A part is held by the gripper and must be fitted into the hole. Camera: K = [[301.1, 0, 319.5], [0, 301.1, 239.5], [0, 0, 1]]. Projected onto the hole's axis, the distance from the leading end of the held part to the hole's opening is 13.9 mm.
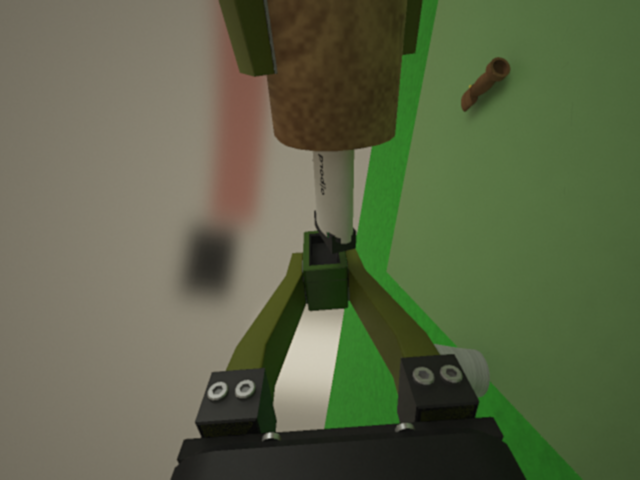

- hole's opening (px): [323, 247]
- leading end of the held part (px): [334, 237]
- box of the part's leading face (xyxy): [315, 223, 354, 254]
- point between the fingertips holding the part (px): [328, 62]
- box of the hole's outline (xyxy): [310, 232, 338, 264]
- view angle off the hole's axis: 55°
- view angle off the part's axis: 57°
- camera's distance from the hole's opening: 15.7 cm
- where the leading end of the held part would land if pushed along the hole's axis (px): [335, 261]

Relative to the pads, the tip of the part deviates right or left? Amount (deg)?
3° left

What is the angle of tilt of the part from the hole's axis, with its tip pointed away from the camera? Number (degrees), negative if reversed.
-1

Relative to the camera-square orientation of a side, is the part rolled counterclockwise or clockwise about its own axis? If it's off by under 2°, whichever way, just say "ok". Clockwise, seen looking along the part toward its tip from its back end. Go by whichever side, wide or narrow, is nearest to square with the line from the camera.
counterclockwise

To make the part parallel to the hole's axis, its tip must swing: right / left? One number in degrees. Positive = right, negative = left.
+1

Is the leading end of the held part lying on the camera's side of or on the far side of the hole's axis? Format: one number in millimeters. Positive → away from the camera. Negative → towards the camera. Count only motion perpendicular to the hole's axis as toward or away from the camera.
-12

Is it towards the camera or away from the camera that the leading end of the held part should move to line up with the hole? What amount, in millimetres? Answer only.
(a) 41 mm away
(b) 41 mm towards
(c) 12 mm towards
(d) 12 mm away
d

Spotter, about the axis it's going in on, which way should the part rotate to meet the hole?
Clockwise

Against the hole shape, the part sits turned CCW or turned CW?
CCW

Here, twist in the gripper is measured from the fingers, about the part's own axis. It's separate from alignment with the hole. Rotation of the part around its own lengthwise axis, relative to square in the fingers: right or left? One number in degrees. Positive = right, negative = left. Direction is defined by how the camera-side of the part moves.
-7
